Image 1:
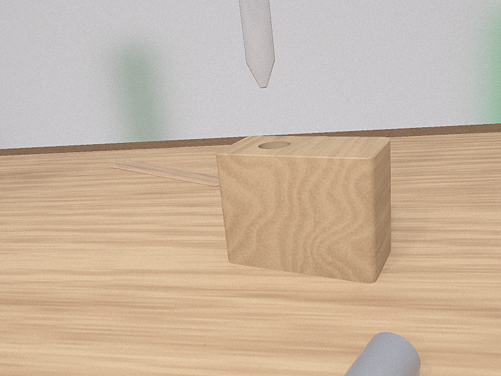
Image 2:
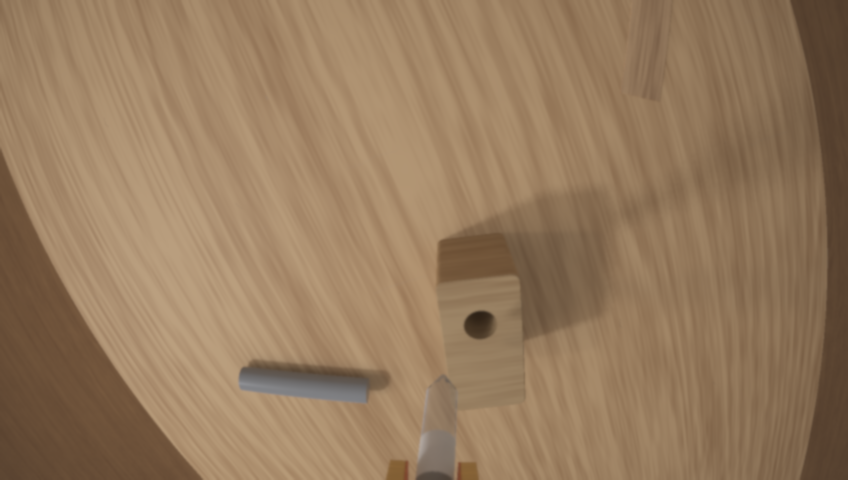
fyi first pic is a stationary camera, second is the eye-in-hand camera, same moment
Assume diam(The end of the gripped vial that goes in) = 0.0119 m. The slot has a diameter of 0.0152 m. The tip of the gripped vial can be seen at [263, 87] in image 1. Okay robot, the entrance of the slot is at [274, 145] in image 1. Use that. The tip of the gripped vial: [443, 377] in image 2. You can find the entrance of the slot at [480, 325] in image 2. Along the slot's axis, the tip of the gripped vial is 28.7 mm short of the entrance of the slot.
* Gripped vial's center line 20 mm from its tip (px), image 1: [258, 37]
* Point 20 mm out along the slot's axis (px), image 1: [270, 102]
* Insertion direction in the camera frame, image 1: [0.09, 0.95, 0.30]
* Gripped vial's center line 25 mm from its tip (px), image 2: [439, 418]
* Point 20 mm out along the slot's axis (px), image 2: [483, 349]
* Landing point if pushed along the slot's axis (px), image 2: [443, 339]
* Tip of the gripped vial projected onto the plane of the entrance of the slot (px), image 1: [269, 154]

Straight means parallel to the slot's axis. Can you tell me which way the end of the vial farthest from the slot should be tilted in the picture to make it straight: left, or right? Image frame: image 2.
Right

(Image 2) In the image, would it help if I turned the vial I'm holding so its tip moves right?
No

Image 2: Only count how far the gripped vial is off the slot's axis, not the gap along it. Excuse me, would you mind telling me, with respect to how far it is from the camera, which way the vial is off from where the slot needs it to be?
Too far from the camera

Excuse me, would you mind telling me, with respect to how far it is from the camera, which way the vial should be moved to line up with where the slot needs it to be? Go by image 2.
Nearer the camera

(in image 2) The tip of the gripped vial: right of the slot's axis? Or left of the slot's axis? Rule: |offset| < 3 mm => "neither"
Left
